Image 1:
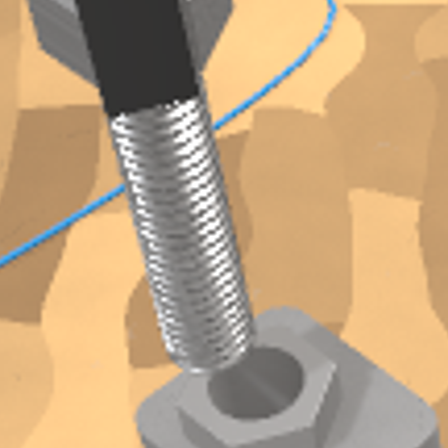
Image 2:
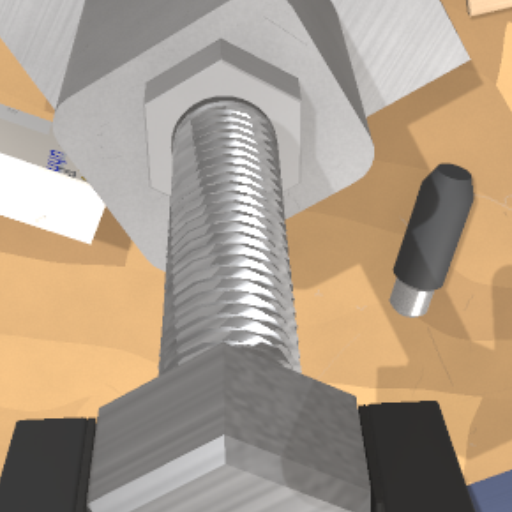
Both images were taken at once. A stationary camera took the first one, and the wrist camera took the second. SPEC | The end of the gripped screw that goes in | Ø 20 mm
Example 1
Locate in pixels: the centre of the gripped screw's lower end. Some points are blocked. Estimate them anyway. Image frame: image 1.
(211, 342)

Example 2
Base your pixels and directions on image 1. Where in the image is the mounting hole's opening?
(256, 382)

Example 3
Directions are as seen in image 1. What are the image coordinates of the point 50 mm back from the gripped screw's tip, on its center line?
(172, 176)

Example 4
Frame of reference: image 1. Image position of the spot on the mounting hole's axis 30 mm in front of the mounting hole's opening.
(234, 291)

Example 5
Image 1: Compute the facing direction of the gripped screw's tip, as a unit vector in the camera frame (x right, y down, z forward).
[-0.02, 0.66, 0.75]

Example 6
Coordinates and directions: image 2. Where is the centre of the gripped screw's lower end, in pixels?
(225, 146)

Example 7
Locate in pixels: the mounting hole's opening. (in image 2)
(224, 145)

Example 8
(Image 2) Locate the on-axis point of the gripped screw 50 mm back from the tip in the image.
(228, 292)

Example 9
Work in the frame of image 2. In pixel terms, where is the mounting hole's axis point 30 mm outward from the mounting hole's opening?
(225, 216)

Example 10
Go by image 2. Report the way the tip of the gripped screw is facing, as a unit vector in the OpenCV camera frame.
[-0.02, -0.55, 0.83]

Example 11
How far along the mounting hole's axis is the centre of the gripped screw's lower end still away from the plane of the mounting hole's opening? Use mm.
16 mm

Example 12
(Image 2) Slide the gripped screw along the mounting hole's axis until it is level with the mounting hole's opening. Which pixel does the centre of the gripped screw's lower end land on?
(224, 112)

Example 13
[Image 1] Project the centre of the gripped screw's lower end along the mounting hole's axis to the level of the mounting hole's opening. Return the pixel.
(223, 389)

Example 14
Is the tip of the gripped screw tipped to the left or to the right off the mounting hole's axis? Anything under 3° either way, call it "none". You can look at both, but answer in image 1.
none

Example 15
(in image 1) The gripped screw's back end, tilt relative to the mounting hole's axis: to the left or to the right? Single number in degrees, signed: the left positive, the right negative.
-1

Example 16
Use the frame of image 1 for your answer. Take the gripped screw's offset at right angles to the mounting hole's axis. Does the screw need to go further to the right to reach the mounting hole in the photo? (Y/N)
Y

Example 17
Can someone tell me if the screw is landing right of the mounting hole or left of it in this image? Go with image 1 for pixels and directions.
It's landing left of it.

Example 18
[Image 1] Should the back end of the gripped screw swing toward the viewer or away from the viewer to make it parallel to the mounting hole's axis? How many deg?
0°

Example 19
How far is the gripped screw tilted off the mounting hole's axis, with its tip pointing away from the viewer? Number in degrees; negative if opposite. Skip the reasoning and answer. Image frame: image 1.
0

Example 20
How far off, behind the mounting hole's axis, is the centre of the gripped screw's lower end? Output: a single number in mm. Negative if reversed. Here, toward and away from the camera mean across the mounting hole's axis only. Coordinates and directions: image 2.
-7

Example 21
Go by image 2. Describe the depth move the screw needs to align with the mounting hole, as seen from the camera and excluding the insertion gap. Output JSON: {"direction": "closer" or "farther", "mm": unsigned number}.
{"direction": "farther", "mm": 7}
